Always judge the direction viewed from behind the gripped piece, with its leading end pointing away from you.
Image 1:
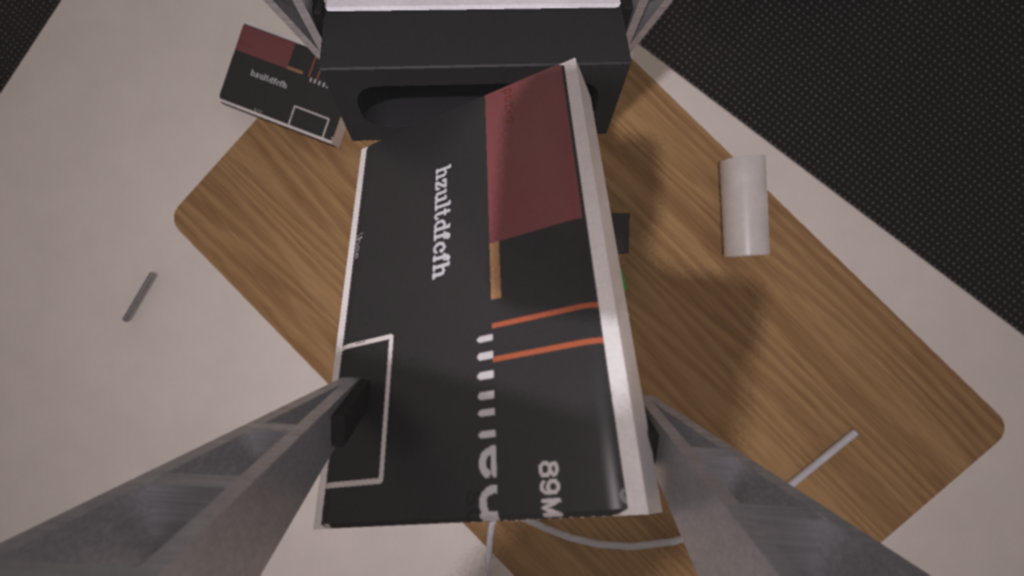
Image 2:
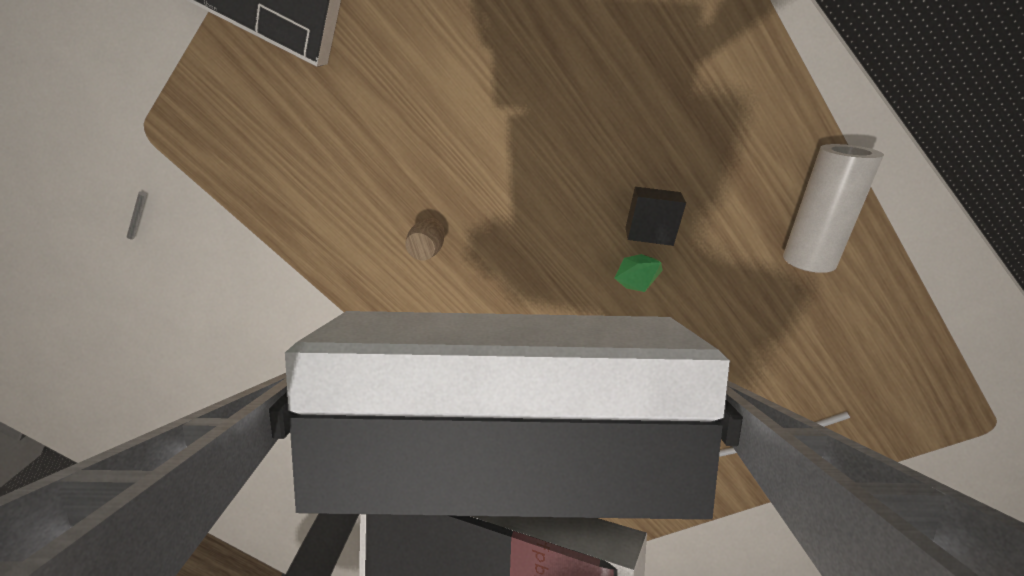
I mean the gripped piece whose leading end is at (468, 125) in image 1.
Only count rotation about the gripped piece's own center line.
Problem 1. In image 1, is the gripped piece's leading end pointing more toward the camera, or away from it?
Away
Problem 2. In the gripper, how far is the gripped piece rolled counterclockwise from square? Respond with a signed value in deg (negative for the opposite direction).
28
